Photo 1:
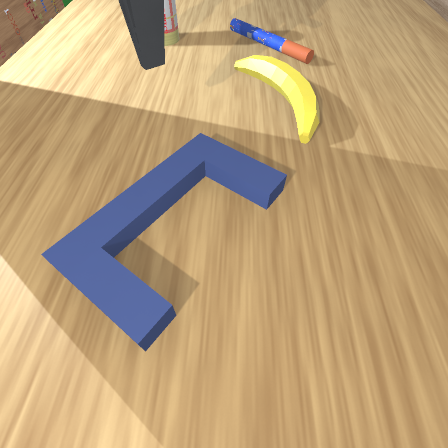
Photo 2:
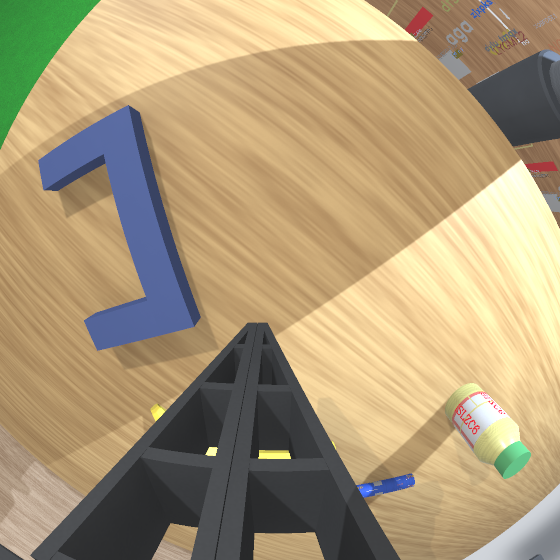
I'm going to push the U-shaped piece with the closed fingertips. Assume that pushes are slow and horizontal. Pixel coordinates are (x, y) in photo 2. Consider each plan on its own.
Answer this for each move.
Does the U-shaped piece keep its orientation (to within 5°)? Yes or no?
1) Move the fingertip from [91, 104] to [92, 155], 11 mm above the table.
Yes
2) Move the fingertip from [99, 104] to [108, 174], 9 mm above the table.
Yes
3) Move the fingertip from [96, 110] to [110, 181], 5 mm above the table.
Yes
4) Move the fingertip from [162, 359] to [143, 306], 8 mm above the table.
Yes
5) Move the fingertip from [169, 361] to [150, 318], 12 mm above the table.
Yes
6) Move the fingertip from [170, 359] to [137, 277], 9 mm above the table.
Yes
